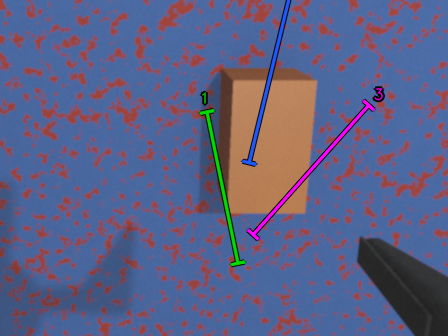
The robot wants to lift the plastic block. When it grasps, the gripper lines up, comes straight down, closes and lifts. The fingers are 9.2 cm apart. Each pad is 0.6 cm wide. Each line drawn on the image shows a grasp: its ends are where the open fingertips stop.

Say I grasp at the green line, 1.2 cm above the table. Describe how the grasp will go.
A finger catches its edge, and pushes it aside.
